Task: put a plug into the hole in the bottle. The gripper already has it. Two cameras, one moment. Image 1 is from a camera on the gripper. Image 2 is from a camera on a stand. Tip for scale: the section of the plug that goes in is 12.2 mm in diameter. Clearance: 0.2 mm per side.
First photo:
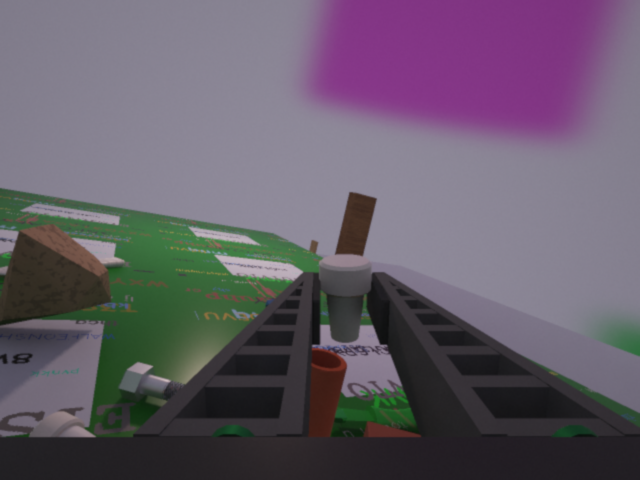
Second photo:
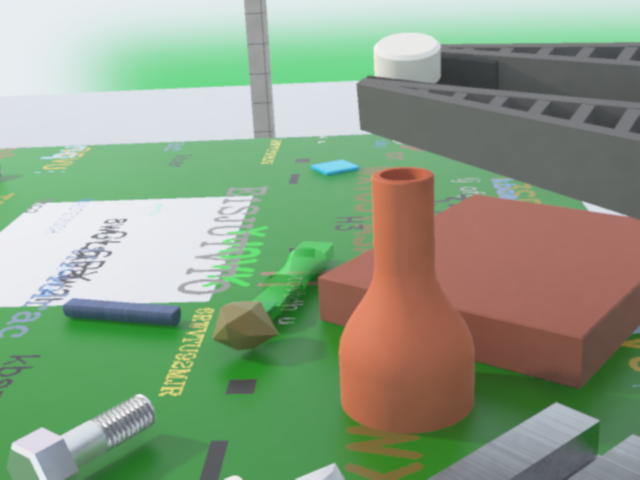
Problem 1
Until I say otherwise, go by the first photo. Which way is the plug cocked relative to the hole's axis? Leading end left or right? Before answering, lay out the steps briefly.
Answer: Leading end at [344, 335]
20 mm back along its center line: [345, 280]
If it were straight, that would be at [358, 279]
The difference has a component of 12.8 px left
At about 3.05 px/mm, that's 12.8 / 3.05 = 4.2 mm
Its tail end leans asin(4.2 / 20) = 12° that way, so its leading end points right
Final answer: right

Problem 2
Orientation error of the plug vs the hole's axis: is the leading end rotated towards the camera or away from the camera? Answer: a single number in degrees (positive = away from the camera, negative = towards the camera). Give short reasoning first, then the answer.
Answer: If it were straight, the plug would be seen about 70° from end-on
It's seen about 62° from end-on
Its tail end leans 70 - 62 = 8° towards the camera, so its leading end points away from the camera
Final answer: 8

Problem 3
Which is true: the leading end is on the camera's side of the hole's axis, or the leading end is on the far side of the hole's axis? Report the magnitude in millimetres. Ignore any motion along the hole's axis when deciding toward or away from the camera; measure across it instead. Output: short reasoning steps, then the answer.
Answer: The first photo: leading end at [344, 335], hole at [323, 358]
The second photo: leading end at [408, 136], hole at [402, 174]
Let g be the gap along the axis, d the offset away from the first photo's camera, and s the offset to the right in the first photo
s ≈ 5.2 mm
In the first photo it looks 8.9 mm out along the axis: 0.91 g + 0.41 d - 0.01 s = 8.9
In the second photo it looks 1.8 mm across the axis (right is positive): -0.81 d + 0.58 s = 1.8
Solving: g = 9.2 mm, d = 1.5 mm
Final answer: far side, 1.5 mm

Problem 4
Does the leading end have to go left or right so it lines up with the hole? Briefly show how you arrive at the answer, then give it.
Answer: Leading end at [344, 335], hole at [323, 358]
Gap along the axis ≈ 9.2 mm
Pushed straight in, it lands at [338, 361]
Its miss has a component of 15.4 px right
Scale that way ≈ 2.94 px/mm
Offset = 15.4 / 2.94 = 5.2 mm
Final answer: left
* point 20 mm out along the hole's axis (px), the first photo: [336, 303]
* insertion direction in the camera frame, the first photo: [-0.22, 0.97, 0.11]
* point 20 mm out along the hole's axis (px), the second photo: [401, 101]
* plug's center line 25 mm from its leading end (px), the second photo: [407, 50]
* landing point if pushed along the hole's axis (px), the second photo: [409, 169]

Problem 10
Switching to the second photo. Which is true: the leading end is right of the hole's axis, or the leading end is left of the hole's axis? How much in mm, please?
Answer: right, 1.8 mm

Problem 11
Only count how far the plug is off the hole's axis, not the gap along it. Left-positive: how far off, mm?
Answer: -1.8 mm
